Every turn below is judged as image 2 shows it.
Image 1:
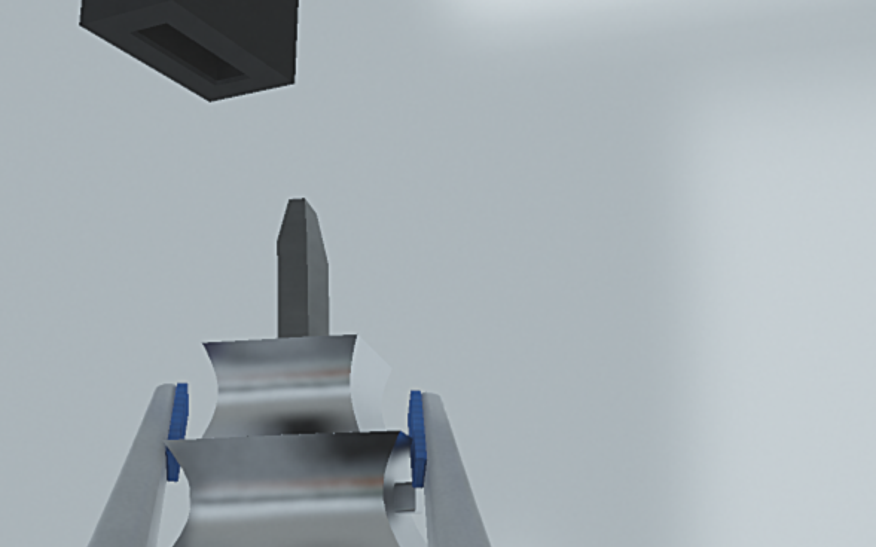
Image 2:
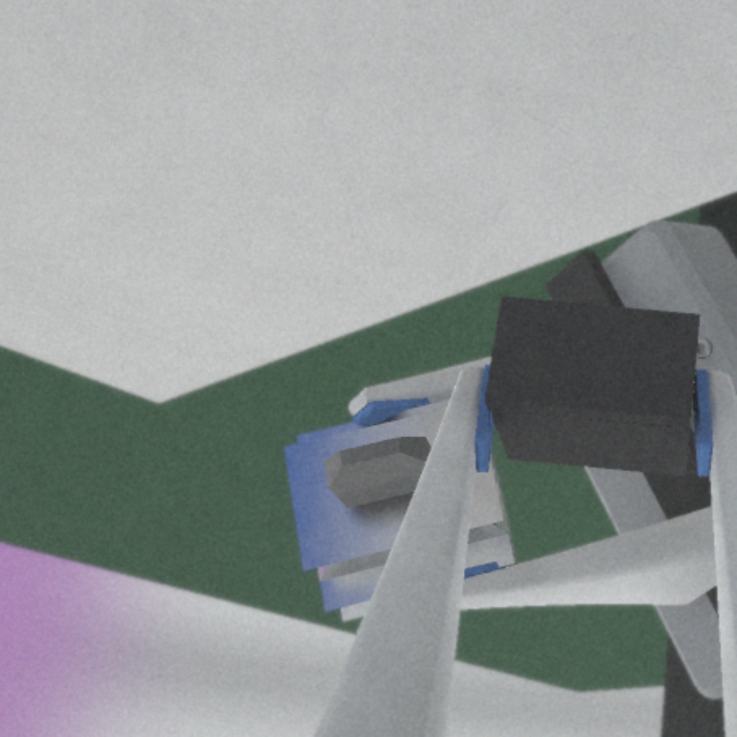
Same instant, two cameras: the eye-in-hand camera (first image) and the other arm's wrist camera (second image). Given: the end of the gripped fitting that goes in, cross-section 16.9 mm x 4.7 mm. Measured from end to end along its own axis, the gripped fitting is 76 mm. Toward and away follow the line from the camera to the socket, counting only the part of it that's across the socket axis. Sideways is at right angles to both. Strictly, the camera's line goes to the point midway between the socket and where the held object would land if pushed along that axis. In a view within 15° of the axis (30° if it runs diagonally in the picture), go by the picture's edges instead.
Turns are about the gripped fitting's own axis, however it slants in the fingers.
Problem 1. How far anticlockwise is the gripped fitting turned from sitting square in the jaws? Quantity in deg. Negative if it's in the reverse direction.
-13
